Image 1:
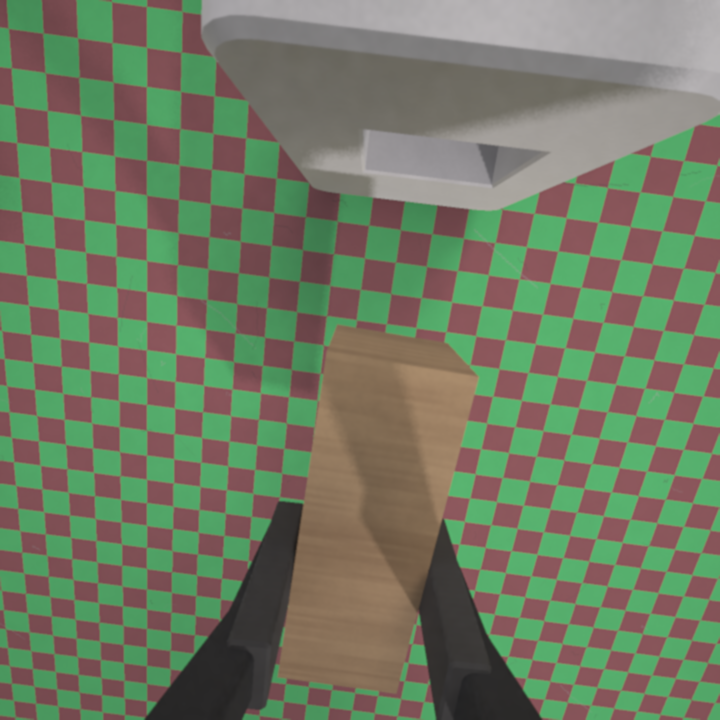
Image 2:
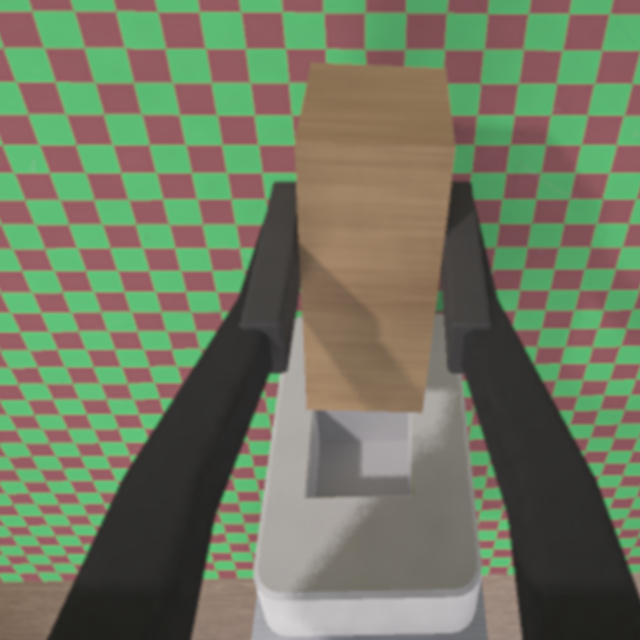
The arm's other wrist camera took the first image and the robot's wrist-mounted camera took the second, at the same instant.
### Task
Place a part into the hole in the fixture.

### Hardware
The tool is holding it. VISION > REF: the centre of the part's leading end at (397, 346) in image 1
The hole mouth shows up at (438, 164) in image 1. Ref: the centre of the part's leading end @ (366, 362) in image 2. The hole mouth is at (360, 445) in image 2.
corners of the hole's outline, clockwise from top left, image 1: (362, 130), (546, 152), (491, 187), (364, 172)
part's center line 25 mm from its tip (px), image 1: (374, 460)
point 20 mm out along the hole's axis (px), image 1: (420, 282)
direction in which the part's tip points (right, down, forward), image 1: [0.17, -0.95, -0.26]
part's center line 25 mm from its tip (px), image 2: (369, 287)
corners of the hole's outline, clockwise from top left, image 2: (314, 401), (408, 399), (411, 494), (306, 496)
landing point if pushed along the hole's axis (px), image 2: (370, 439)
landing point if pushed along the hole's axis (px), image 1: (423, 164)

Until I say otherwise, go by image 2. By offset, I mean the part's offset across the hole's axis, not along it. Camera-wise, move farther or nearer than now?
Nearer

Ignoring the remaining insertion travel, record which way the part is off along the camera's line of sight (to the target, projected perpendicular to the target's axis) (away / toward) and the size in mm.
Away, 1.4 mm

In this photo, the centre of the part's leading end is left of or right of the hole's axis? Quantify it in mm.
right, 2.6 mm

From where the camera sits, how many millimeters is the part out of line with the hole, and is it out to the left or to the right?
2.6 mm, to the right

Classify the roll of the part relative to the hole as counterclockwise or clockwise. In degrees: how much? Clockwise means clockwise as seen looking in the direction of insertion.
clockwise, 1.1°

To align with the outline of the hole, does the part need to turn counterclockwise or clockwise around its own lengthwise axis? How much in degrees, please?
counterclockwise, 1.1°

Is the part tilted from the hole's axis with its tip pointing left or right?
left

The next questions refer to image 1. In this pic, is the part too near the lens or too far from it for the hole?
Too far

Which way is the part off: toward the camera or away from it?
Away from the camera, 1.3 mm.
